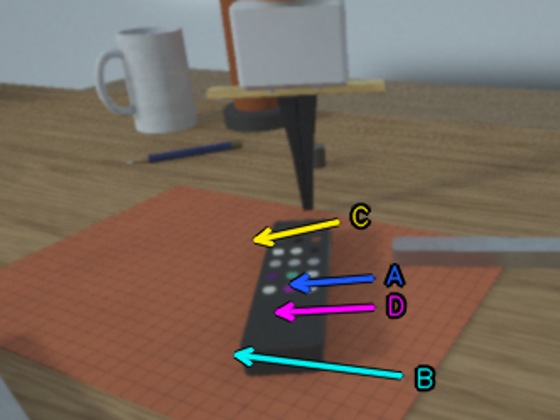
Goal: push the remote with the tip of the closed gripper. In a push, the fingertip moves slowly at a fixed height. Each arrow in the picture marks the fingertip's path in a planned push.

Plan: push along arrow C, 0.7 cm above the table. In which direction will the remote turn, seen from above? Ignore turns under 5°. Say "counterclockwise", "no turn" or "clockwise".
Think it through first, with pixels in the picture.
The push goes from [337, 222] to [256, 239].
In the picture, it goes mostly left.
The center of mass is at [294, 283].
The push's line passes above the center of mass.
Pushing left, above the center of mass, turns it counterclockwise.
Answer: counterclockwise
